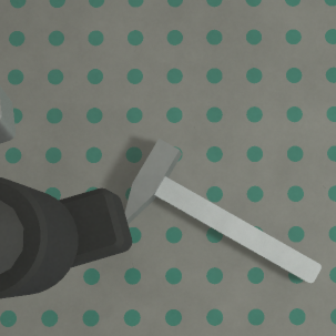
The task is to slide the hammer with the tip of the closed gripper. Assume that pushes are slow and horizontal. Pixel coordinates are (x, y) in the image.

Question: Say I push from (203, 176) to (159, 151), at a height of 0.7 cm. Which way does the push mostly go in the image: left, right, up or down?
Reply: left

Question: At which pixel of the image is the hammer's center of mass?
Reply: (162, 183)

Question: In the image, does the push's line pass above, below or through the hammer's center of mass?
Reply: Above it

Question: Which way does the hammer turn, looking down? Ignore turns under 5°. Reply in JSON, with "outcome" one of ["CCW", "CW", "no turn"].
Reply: {"outcome": "CCW"}
